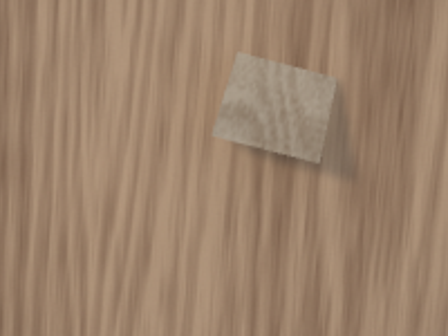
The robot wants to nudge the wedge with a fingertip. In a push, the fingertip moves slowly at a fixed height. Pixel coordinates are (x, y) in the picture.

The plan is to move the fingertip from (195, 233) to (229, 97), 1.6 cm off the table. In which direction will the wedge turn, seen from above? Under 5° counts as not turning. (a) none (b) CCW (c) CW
c
